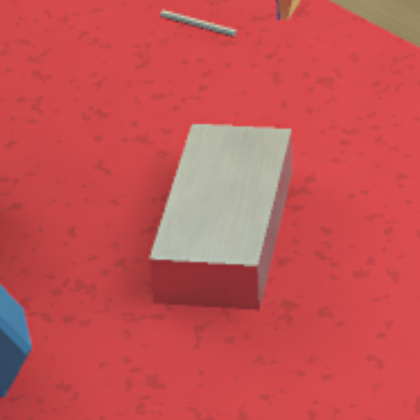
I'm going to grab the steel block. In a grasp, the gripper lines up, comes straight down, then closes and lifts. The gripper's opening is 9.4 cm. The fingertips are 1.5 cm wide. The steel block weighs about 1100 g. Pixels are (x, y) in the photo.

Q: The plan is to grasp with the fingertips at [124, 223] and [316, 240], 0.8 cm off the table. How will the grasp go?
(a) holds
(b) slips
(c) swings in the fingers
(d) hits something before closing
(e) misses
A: a
